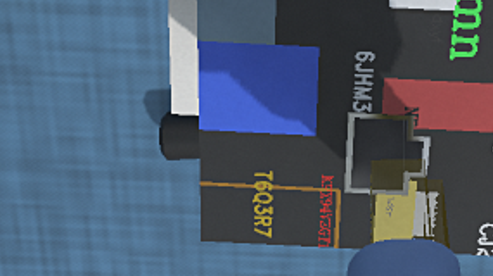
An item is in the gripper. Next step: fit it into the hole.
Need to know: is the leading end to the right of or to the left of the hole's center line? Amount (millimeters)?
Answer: 2 mm right

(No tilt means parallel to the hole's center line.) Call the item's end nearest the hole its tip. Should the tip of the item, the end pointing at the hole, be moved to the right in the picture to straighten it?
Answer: Yes

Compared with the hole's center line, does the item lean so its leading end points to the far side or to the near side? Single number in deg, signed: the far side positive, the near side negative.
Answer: 0
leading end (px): (397, 194)
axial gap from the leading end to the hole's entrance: 8 mm
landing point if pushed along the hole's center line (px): (397, 151)
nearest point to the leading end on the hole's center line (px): (377, 196)
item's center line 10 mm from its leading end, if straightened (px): (396, 256)
